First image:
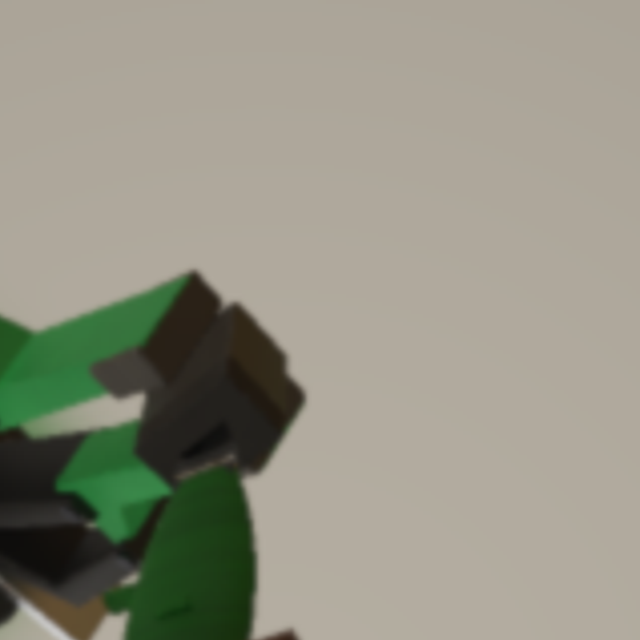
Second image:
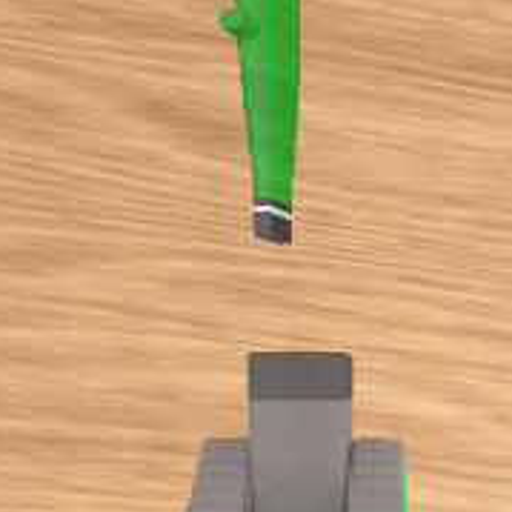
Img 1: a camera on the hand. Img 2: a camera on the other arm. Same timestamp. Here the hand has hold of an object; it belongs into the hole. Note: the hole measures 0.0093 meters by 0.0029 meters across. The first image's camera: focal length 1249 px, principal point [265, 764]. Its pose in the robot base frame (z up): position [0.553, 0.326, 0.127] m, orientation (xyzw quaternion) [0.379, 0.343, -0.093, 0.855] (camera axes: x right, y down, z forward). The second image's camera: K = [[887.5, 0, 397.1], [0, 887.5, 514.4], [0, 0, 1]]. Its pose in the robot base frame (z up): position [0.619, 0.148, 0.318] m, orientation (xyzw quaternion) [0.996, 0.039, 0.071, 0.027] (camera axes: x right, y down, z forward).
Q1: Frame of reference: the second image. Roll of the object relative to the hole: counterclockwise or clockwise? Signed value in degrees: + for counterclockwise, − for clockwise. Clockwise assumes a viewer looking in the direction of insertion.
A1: -17
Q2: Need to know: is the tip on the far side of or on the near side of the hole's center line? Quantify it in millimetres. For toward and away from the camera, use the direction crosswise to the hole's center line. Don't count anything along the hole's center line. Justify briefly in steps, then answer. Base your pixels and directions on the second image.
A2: The second image: tip at [274, 241], hole at [303, 353]
The first image: tip at [209, 459], hole at [207, 445]
Let g be the gap along the axis, d the offset away from the second image's camera, and s the offset to the right in the second image
s ≈ -3.6 mm
In the second image it looks 15.8 mm out along the axis: 1.0 g - 0.02 d = 15.8
In the first image it looks 1.8 mm out along the axis: 0.52 g - 0.71 d + 0.47 s = 1.8
Solving: g = 15.9 mm, d = 6.8 mm
=> Far side, 6.8 mm
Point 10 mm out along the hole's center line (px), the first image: [202, 482]
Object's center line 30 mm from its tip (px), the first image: [191, 598]
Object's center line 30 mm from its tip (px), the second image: [269, 15]
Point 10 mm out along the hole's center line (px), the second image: [301, 279]
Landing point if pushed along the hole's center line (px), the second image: [277, 354]
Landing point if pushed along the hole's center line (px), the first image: [217, 400]
